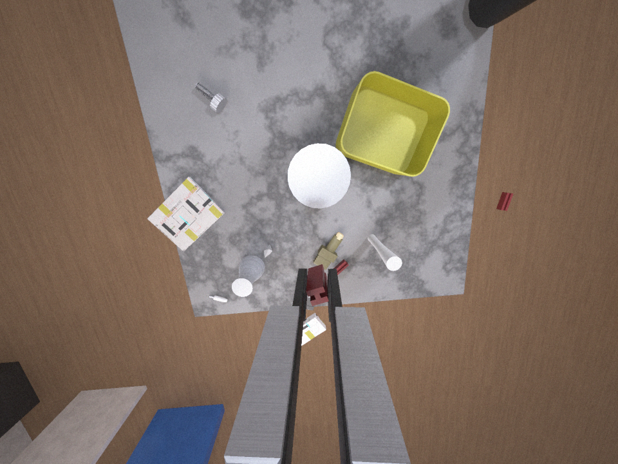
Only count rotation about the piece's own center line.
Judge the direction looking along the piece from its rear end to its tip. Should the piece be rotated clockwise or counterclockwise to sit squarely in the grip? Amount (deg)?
Clockwise, 19.8°
